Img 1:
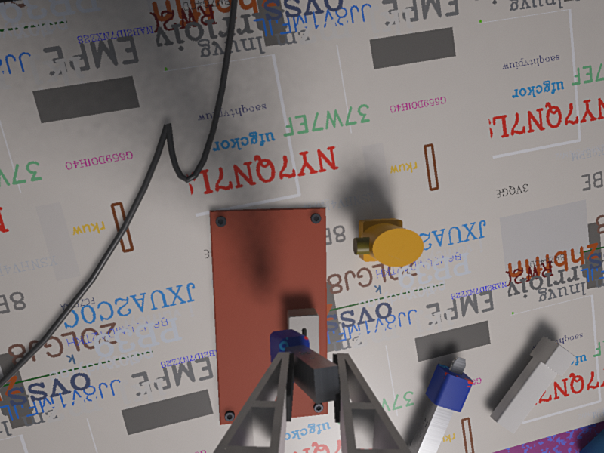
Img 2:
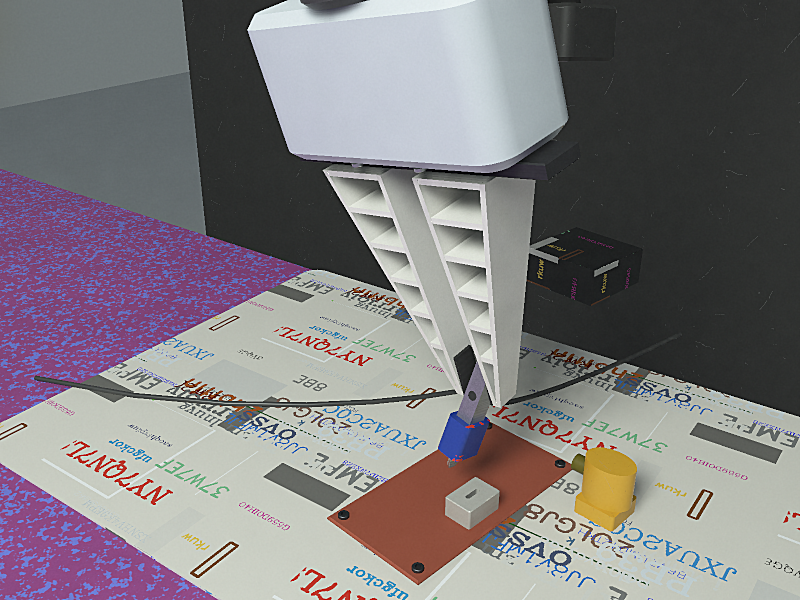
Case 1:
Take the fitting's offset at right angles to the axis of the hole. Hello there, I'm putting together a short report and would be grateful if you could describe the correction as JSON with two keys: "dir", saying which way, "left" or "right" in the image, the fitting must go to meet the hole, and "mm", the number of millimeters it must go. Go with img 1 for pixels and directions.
{"dir": "right", "mm": 12.8}

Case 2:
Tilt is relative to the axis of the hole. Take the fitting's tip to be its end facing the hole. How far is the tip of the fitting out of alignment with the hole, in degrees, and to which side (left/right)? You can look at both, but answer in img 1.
12 degrees, left

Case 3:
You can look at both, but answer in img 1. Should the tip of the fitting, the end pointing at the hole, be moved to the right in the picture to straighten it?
Yes

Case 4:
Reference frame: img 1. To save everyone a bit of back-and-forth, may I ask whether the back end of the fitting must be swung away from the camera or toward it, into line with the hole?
Away

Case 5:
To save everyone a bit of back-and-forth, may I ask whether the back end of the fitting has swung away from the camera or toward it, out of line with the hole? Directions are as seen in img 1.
Toward
